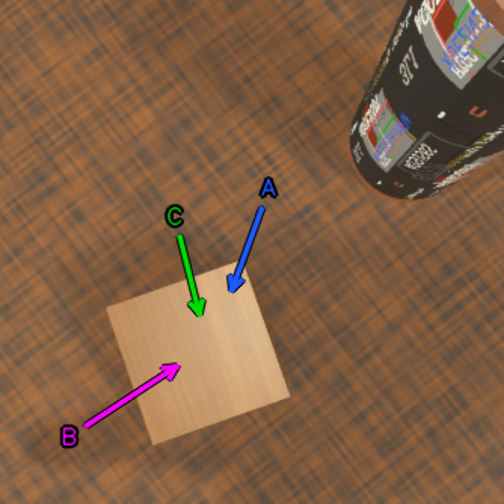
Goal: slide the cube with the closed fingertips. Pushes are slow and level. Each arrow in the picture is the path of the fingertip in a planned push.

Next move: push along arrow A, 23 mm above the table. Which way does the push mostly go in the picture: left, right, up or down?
down

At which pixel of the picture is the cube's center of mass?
[206, 345]

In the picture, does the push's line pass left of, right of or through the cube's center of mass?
Through it

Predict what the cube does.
It slides along with almost no turn.
